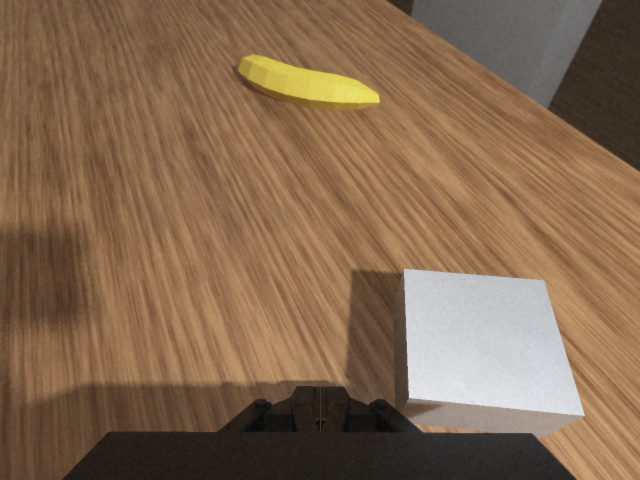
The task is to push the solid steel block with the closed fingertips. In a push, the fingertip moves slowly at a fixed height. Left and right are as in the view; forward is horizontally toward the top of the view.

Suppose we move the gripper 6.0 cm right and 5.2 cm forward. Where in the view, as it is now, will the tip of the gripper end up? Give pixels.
(437, 292)

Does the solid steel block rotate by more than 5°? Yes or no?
Yes

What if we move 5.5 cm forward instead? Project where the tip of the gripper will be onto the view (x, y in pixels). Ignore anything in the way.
(320, 287)

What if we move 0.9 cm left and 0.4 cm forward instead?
(299, 387)
